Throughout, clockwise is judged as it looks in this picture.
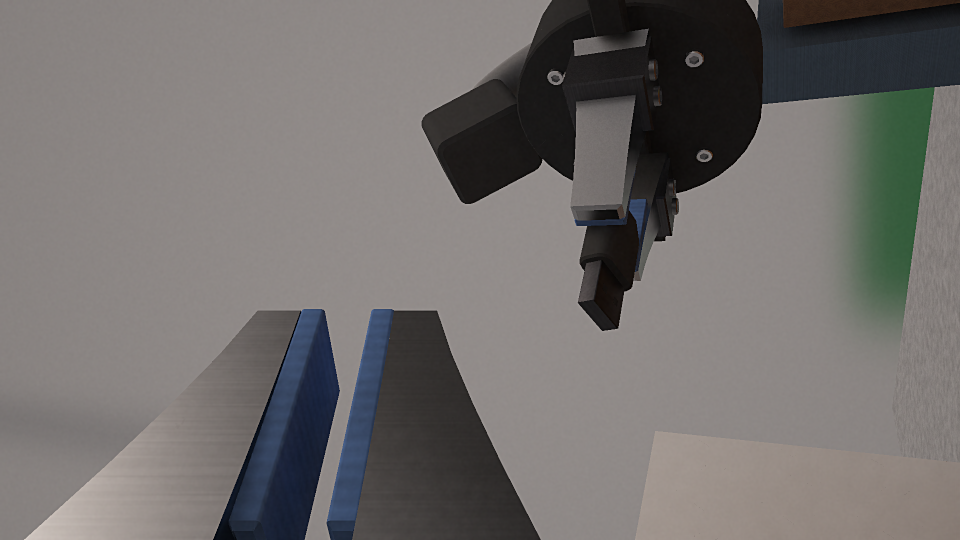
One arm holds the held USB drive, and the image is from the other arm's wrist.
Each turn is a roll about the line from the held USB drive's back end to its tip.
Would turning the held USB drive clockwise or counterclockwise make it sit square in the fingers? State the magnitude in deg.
17 degrees clockwise
